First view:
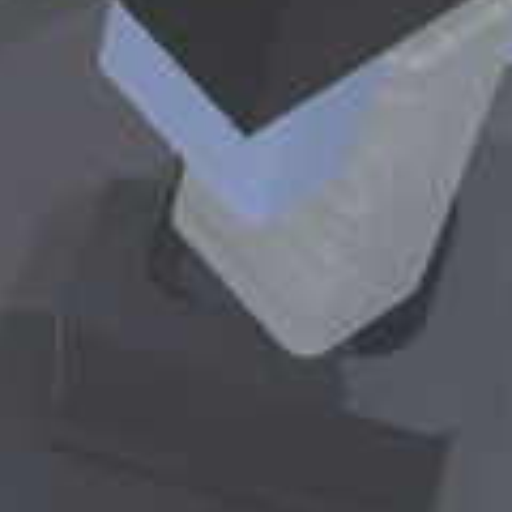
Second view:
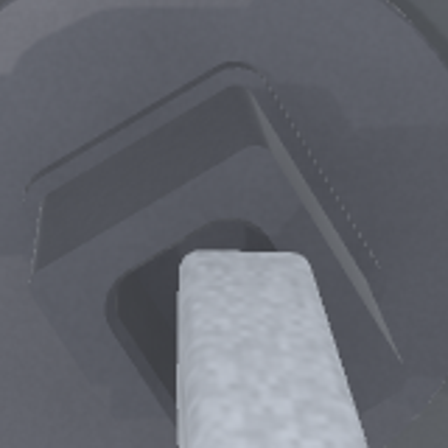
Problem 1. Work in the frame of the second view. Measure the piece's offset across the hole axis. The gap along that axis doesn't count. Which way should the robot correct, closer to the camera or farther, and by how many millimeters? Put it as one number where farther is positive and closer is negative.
+0.7 mm
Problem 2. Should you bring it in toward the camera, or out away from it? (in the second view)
Out away from it
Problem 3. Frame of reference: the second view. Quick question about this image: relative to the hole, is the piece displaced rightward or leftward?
It's displaced rightward.
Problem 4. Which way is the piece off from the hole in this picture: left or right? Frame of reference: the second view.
right
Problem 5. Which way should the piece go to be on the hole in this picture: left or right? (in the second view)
left
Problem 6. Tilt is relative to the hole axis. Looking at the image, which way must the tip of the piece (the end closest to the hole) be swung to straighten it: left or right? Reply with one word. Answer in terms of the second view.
left
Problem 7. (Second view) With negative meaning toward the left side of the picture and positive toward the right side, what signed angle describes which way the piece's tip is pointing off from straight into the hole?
+2°
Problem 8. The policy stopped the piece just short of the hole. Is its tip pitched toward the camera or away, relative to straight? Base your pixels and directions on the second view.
Its tip is pitched away from the camera.
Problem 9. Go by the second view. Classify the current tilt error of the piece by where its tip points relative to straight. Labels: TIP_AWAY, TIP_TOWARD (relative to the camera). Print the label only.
TIP_AWAY
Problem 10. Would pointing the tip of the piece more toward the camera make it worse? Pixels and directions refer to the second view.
No
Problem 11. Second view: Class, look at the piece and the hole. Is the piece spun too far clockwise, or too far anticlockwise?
clockwise
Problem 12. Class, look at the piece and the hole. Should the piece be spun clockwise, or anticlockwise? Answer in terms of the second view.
anticlockwise
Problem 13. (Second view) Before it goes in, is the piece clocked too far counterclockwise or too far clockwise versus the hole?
clockwise
